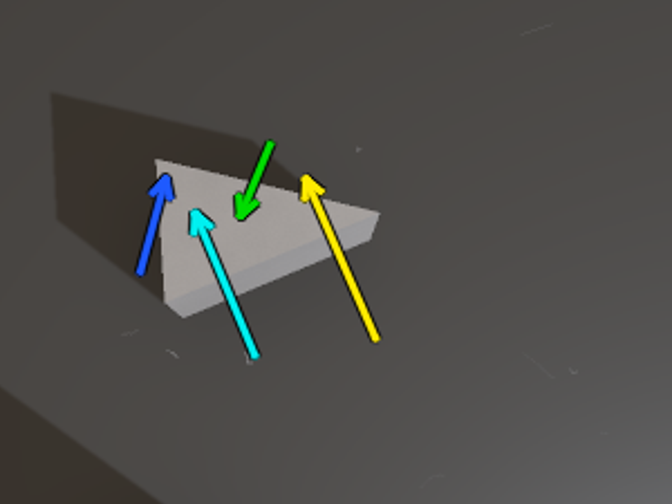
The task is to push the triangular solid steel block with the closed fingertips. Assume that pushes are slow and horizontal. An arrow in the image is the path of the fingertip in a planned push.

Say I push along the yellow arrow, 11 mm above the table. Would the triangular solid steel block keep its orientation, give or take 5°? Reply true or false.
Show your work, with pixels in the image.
The push goes from [375, 338] to [305, 178].
In the image, it goes mostly up.
The center of mass is at [238, 238]. Projected to the push's height, it's at [240, 243].
The push's line passes right of the center of mass.
Pushing up, right of the center of mass, turns it counterclockwise.
Answer: false
